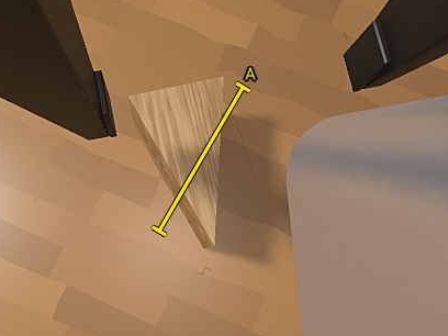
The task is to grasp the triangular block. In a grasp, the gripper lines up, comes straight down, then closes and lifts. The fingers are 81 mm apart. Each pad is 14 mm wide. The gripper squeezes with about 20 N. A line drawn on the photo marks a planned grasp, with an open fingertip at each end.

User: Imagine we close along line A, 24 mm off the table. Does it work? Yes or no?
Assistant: Yes
